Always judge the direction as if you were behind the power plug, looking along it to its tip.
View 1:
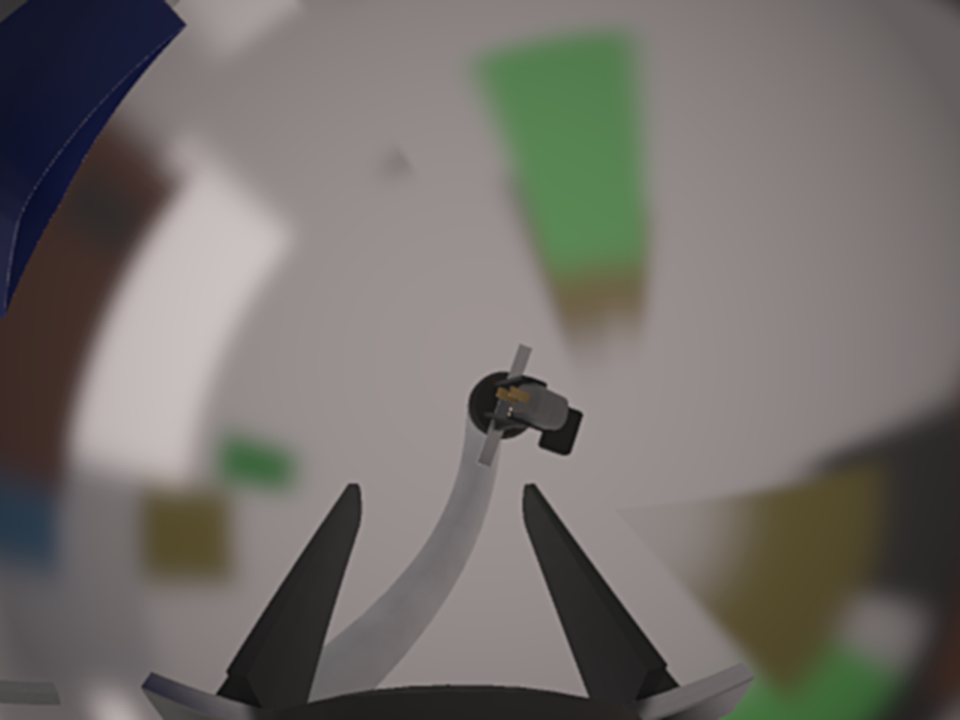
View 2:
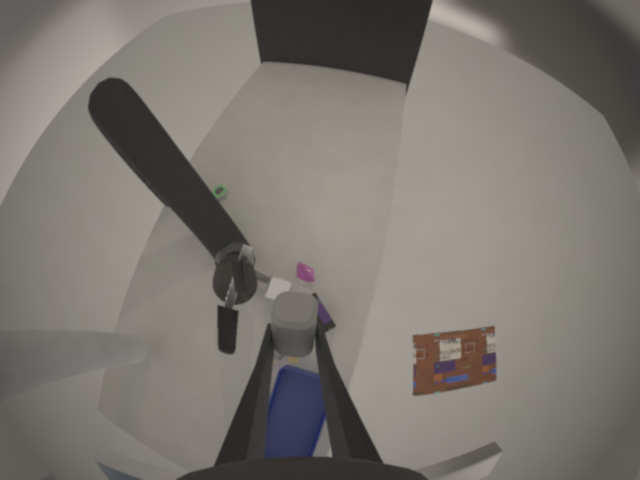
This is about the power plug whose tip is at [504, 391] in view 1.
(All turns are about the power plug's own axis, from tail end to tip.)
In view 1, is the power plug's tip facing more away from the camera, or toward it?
Toward
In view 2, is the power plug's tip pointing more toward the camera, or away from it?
Away
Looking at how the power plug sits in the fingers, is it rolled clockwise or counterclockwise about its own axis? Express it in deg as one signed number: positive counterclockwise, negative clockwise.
-10
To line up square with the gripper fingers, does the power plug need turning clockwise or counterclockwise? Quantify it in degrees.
Counterclockwise, 10°
